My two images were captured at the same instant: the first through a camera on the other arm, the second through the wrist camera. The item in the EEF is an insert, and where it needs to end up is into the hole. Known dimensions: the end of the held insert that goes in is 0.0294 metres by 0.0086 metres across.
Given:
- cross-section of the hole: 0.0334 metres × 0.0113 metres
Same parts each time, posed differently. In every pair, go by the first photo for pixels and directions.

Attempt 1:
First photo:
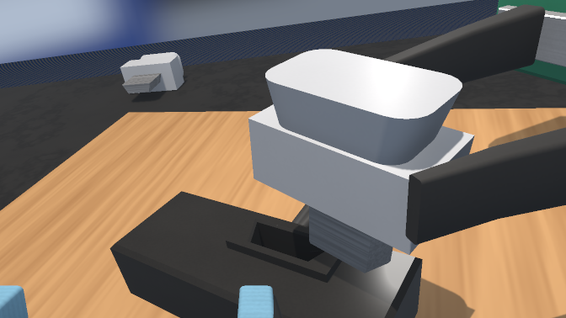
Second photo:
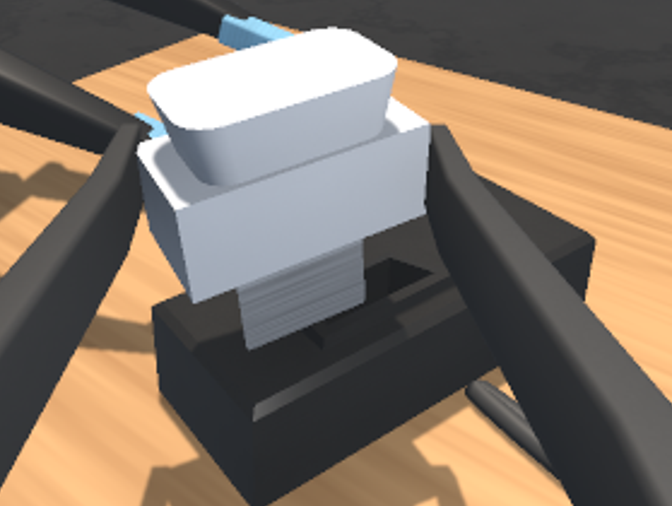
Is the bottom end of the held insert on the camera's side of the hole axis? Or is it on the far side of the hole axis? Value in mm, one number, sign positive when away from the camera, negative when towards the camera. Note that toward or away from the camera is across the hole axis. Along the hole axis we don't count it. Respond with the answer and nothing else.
-10.0
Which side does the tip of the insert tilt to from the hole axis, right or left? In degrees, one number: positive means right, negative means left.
-5
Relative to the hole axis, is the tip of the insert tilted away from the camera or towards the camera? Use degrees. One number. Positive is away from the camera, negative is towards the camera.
4
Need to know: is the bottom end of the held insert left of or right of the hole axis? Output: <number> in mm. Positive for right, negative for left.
19.4
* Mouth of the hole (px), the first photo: (285, 240)
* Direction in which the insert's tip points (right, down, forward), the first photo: [0.07, 0.78, 0.62]

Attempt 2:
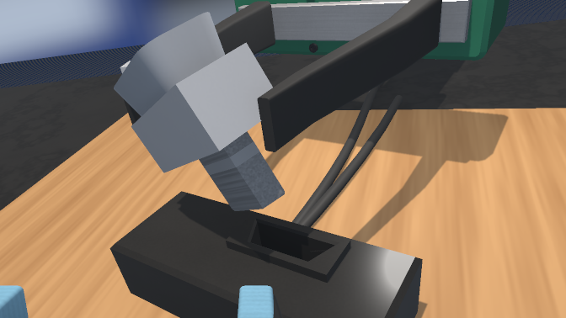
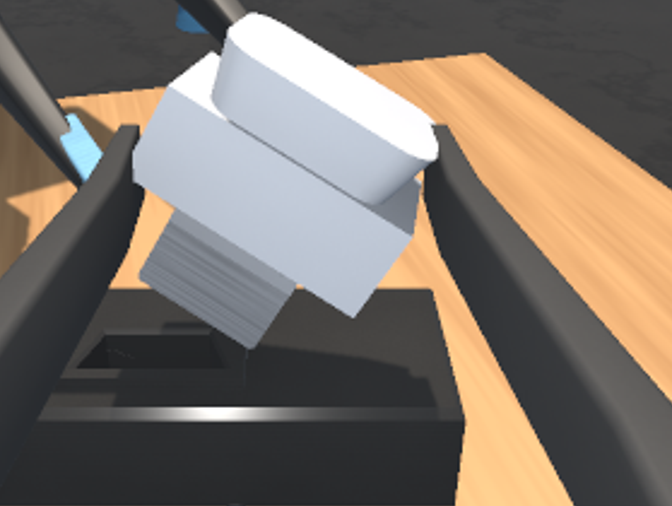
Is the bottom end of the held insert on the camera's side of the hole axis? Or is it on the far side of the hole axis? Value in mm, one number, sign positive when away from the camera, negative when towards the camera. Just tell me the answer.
7.4
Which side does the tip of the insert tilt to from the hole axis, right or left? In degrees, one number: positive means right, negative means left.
22
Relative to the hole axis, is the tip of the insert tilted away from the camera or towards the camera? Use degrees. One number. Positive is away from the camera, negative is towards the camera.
-19
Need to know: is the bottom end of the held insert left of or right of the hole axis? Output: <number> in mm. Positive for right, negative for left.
-8.4
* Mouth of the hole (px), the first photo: (285, 240)
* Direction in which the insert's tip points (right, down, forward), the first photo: [0.53, 0.81, 0.24]

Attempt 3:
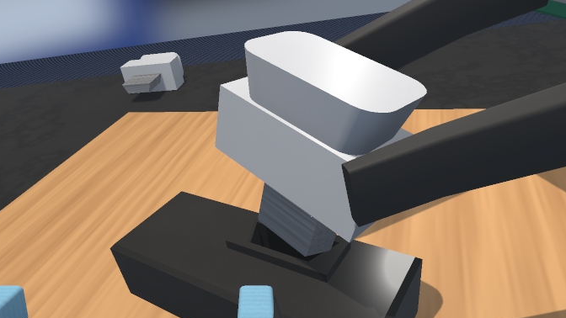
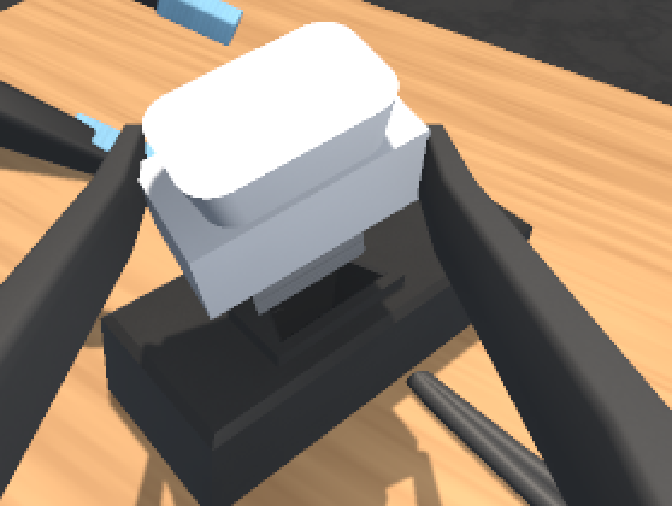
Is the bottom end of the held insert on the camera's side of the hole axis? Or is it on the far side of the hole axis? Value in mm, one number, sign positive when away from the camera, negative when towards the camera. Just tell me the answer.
-4.1
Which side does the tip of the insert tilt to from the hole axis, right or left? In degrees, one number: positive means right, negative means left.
-16
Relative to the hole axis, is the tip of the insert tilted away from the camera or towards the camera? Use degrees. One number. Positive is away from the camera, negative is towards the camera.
7
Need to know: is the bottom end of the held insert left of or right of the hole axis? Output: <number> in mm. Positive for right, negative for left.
1.5
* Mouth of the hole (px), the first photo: (285, 240)
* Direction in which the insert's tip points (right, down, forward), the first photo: [-0.13, 0.75, 0.64]

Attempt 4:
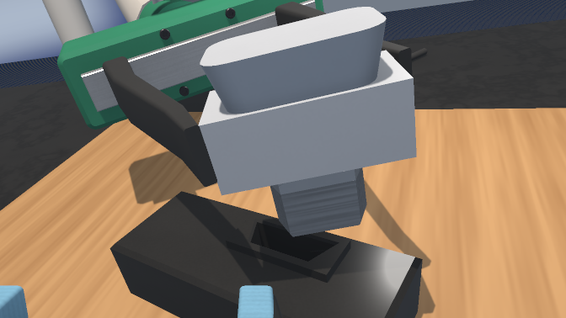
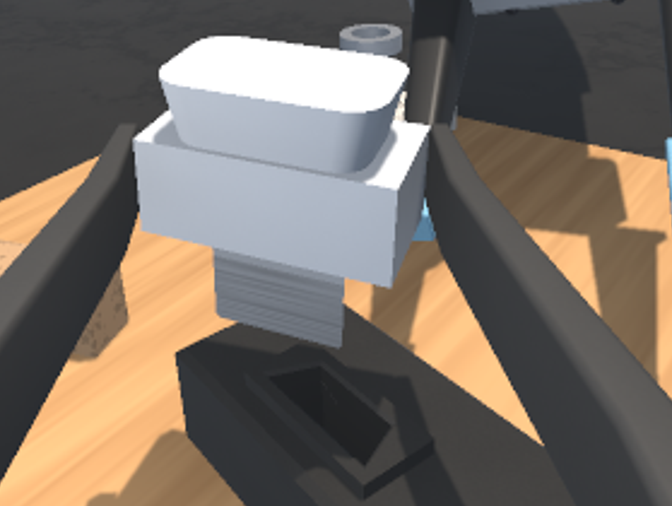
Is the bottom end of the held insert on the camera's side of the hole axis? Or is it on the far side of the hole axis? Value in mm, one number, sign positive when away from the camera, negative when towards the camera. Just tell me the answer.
-8.3
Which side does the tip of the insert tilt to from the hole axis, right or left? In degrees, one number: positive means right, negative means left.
5
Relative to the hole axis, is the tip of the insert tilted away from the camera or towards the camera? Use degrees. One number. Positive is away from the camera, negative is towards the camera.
-2
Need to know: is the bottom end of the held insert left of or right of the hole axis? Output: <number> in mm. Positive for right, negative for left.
13.7
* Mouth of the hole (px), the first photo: (285, 240)
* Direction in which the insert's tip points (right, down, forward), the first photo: [0.23, 0.82, 0.53]

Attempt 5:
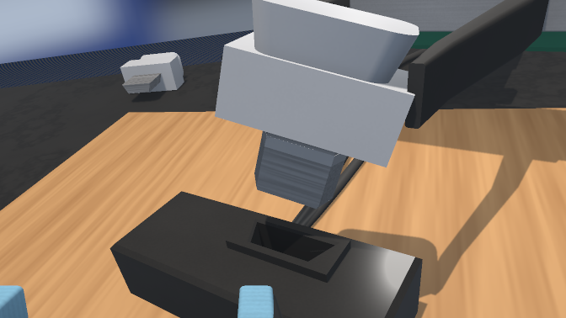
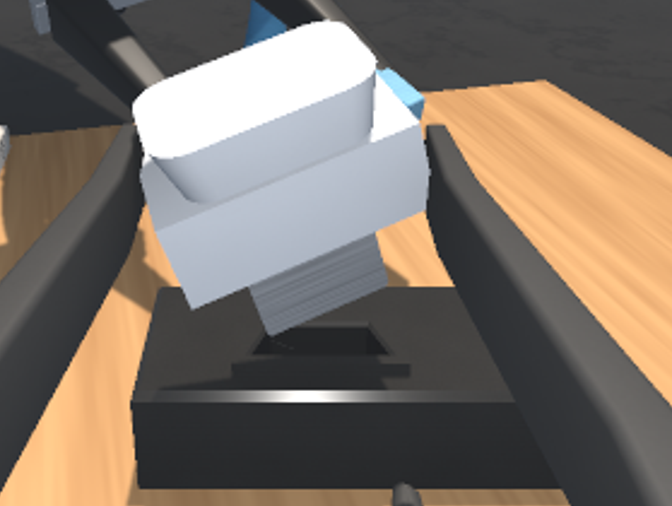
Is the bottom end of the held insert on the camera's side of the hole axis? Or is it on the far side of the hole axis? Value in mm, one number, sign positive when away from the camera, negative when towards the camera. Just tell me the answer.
5.5
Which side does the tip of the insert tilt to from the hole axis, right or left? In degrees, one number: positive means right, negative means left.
-19
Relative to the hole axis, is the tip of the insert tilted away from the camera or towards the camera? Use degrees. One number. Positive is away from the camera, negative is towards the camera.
-1
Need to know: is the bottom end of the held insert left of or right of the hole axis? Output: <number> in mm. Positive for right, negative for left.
3.5
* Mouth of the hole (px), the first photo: (285, 240)
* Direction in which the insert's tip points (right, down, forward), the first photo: [-0.18, 0.83, 0.53]

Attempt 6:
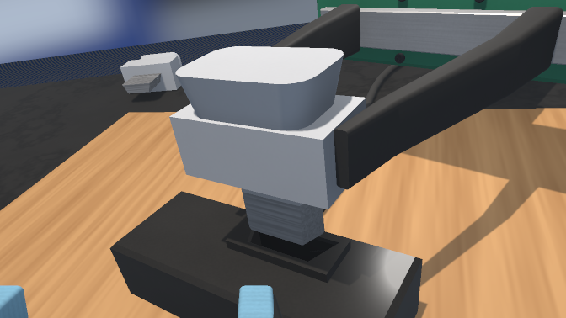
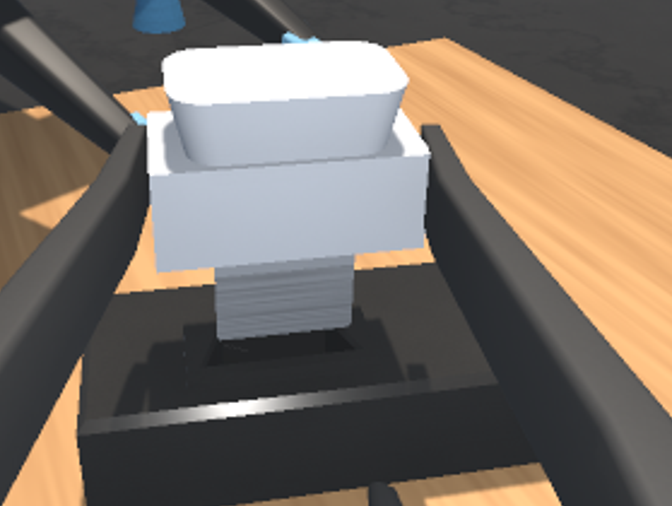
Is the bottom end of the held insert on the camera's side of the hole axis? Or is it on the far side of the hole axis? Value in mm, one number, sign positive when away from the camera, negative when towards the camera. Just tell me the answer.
0.3
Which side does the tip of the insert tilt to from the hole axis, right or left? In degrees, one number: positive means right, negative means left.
0
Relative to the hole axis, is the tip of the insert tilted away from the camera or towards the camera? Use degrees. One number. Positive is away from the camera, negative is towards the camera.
0
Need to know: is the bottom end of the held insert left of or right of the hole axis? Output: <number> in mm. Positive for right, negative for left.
-0.8
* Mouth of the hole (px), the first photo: (285, 240)
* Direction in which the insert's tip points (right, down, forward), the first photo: [0.15, 0.81, 0.56]
